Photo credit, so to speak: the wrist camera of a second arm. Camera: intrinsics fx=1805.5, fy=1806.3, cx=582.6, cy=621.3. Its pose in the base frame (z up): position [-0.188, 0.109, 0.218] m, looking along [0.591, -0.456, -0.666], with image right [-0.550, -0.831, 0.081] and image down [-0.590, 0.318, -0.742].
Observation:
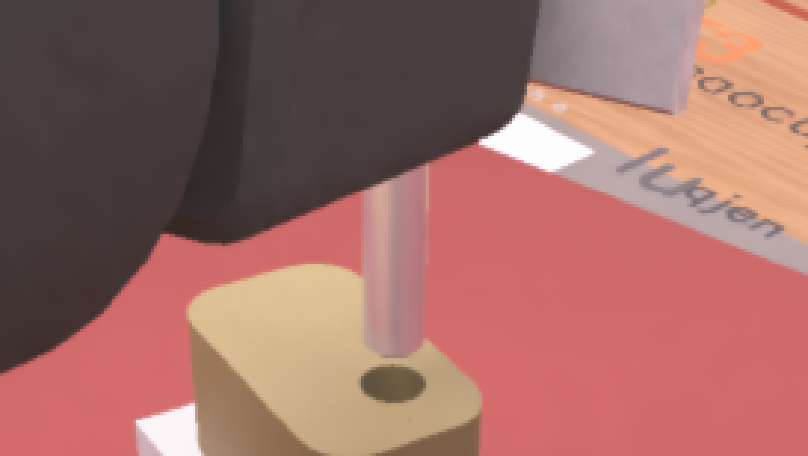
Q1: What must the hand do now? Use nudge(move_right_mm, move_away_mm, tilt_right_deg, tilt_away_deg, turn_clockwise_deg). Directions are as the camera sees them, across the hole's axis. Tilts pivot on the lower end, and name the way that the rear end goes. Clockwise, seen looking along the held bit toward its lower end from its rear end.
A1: nudge(0.0, 0.0, 0, 0, 0)
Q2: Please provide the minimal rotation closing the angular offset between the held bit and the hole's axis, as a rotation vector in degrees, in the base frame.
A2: [0, 0, 0]
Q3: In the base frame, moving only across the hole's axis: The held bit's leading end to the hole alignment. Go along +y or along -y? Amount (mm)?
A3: 0 mm
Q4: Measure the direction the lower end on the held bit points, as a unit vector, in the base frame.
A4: [0.00, 0.00, -1.00]
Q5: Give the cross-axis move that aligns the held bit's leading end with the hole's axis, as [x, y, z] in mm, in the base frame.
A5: [0.0, 0.0, 0.0]
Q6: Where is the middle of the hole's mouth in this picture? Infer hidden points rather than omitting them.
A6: [392, 383]
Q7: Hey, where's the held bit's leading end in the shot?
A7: [393, 344]
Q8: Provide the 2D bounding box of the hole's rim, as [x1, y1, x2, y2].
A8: [359, 365, 425, 402]
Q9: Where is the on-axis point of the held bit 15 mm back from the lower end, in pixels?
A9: [394, 255]
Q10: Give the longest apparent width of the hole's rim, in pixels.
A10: 66
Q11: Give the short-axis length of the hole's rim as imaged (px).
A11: 38
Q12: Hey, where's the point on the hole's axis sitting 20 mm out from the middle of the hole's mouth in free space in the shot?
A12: [394, 268]
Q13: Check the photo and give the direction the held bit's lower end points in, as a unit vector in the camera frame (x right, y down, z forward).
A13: [-0.08, 0.74, 0.66]
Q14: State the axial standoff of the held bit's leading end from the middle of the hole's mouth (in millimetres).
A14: 7
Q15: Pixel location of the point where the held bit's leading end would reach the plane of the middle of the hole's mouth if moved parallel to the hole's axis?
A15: [392, 383]
